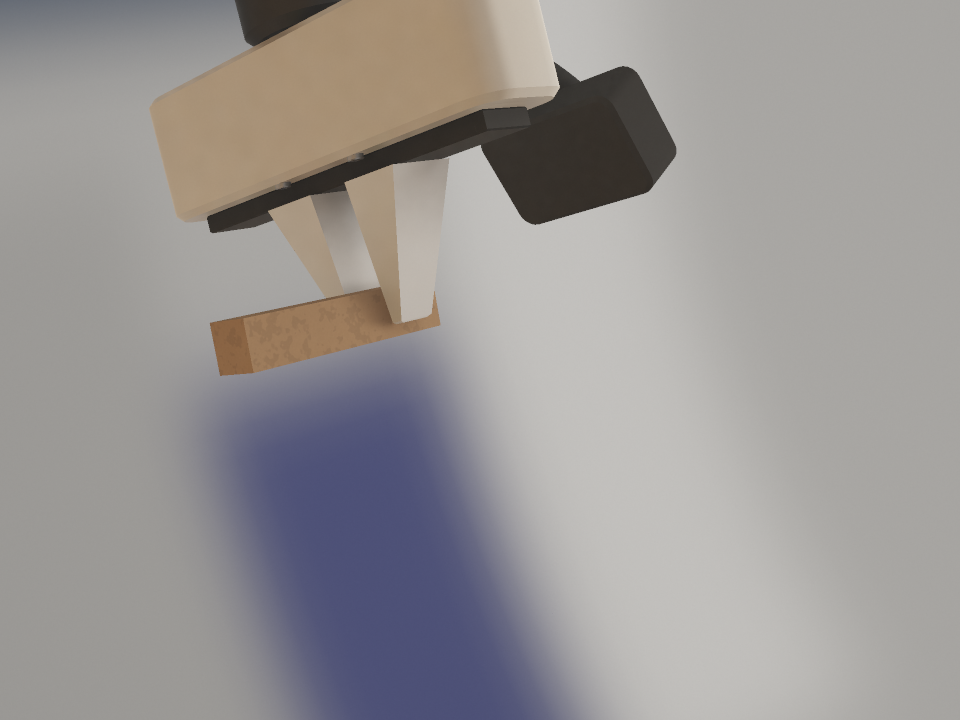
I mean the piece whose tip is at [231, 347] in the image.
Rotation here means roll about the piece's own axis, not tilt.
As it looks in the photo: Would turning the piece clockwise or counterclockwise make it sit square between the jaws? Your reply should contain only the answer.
counterclockwise
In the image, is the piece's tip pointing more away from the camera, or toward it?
toward
